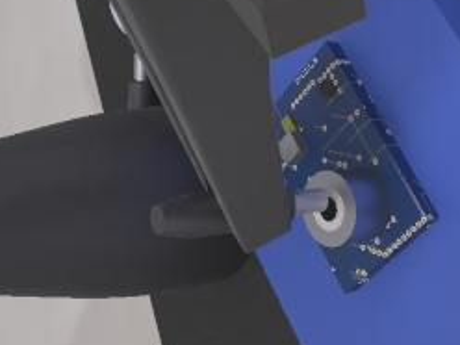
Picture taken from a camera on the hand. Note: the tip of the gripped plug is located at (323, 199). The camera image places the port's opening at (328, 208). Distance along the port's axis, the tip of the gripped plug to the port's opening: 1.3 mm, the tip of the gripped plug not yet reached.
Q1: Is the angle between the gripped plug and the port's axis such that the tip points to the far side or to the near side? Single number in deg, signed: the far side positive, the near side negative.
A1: -5.6
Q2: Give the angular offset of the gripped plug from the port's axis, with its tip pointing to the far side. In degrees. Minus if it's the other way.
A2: -5.6
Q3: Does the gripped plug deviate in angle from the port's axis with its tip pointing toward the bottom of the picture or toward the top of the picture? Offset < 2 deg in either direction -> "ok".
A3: ok
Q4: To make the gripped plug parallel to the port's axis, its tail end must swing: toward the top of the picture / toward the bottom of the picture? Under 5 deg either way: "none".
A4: none
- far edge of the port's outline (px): (319, 210)
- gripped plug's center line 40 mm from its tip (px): (161, 219)
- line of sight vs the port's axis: 47.2 deg
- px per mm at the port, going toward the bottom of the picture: 4.2
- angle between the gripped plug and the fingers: 57.7 deg
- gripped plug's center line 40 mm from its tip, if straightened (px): (171, 220)
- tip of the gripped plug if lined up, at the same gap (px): (324, 209)
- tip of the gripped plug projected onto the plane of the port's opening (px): (327, 198)
